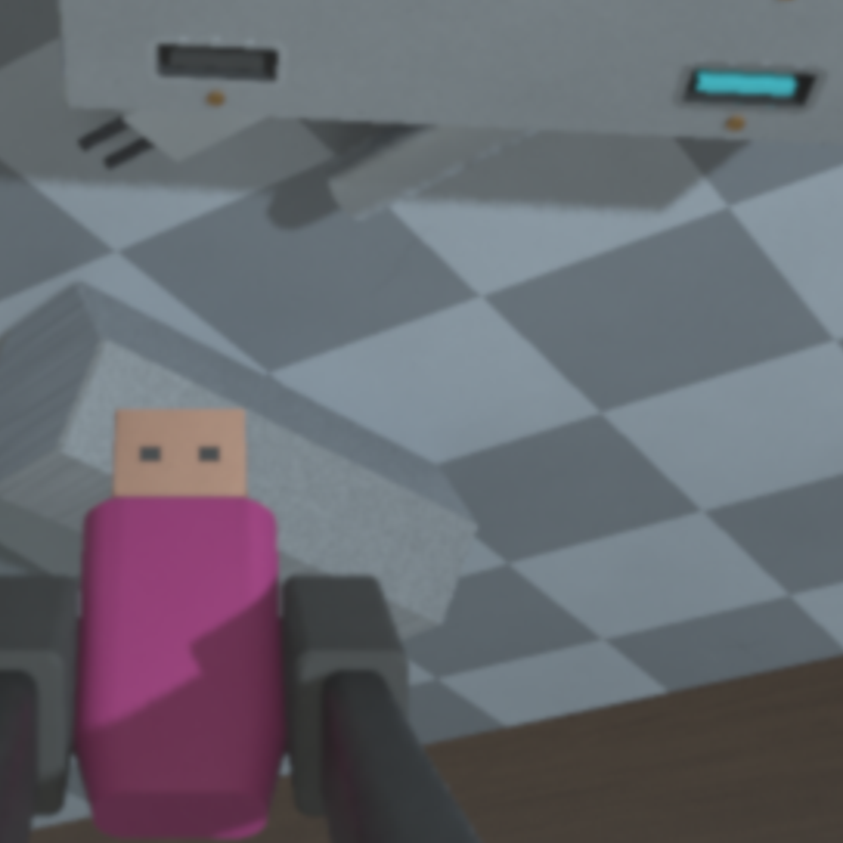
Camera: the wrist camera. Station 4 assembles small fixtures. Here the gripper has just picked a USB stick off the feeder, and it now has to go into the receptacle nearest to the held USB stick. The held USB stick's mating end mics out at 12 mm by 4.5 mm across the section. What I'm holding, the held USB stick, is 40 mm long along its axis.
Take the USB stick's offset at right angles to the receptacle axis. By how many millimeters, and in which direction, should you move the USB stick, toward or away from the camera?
6 mm toward the camera

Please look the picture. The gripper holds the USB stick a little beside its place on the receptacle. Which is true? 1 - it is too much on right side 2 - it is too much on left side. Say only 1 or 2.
2

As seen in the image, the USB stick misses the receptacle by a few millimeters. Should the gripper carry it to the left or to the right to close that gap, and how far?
To the right, 1 mm

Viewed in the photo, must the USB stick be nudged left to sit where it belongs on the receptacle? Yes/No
No

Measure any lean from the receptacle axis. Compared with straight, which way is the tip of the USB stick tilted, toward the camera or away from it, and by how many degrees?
Away from the camera, 9.3°

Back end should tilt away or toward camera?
away

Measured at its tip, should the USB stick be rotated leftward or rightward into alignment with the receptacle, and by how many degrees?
Rightward, 3.0°

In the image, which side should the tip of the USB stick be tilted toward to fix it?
Right
